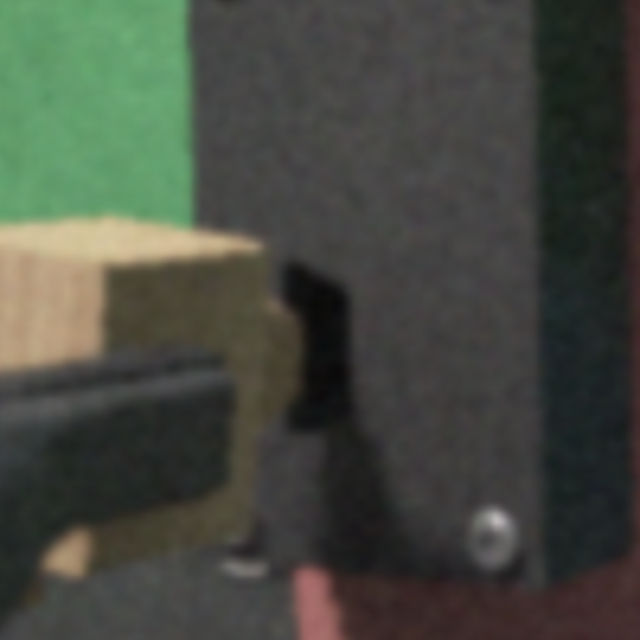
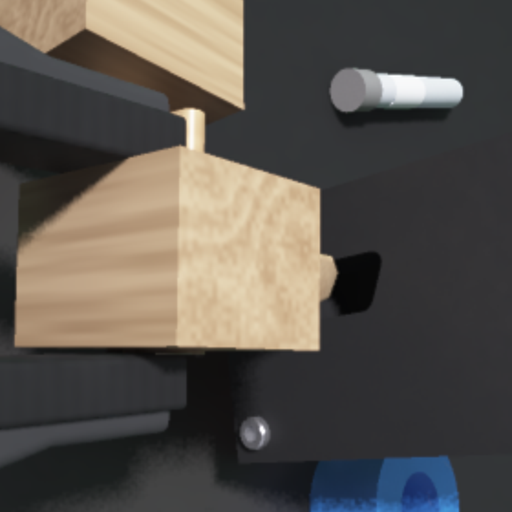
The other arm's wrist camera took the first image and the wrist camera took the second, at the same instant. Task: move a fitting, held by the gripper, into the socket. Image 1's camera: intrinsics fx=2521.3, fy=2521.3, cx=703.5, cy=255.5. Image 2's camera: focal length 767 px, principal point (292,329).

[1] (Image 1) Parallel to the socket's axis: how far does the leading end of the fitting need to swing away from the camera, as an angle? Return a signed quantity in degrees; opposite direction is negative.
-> +3
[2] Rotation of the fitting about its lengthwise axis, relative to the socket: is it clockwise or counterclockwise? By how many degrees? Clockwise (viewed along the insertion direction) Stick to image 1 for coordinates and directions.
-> 7° clockwise
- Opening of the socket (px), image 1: (317,351)
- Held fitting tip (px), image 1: (283,357)
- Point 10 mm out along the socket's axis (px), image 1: (267,361)
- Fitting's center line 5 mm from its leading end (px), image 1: (255,362)
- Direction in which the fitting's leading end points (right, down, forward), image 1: [0.47, -0.07, 0.88]
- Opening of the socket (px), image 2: (331,288)
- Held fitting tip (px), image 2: (307,286)
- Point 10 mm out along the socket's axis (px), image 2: (294,287)
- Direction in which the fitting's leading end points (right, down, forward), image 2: [0.62, 0.04, 0.78]
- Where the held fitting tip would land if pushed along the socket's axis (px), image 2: (331,287)
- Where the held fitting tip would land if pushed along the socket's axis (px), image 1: (316,350)
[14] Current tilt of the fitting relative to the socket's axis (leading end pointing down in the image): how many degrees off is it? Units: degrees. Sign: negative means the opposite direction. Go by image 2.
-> +3
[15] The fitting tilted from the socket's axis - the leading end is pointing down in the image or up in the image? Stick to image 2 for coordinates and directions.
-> Down
